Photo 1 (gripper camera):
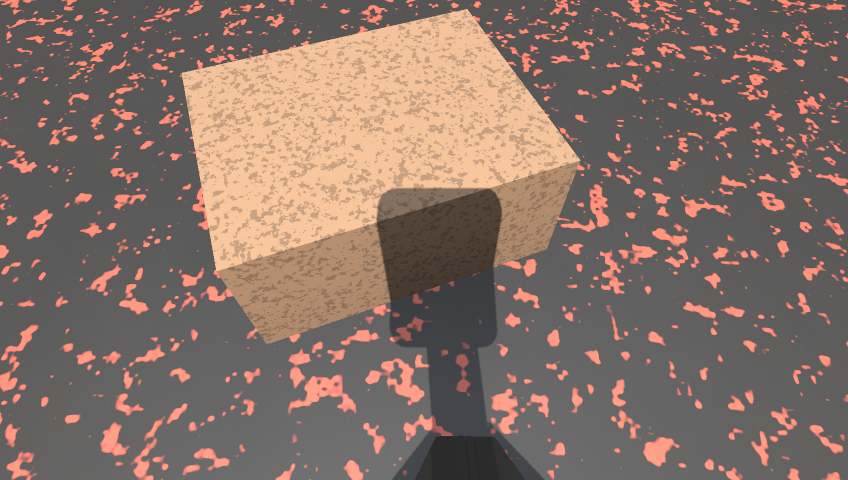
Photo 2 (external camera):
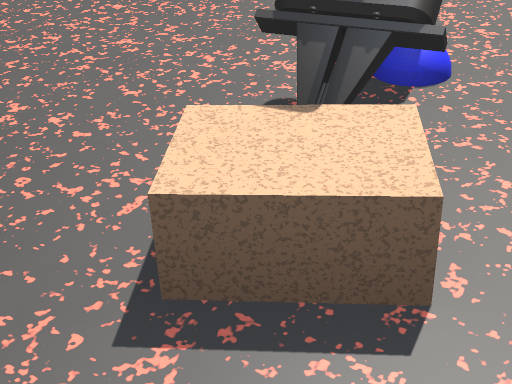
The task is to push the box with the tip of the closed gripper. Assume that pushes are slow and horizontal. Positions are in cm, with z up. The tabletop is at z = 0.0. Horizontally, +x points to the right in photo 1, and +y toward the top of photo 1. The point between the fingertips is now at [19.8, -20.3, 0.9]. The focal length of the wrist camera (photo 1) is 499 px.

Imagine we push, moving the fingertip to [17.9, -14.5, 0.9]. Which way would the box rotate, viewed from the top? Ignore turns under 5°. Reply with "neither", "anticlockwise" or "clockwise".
neither

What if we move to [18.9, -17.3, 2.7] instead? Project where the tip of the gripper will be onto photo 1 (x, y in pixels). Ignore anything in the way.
[429, 302]

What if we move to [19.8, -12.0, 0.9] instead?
[453, 185]

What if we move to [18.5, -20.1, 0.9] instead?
[413, 434]

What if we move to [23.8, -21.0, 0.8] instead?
[630, 474]
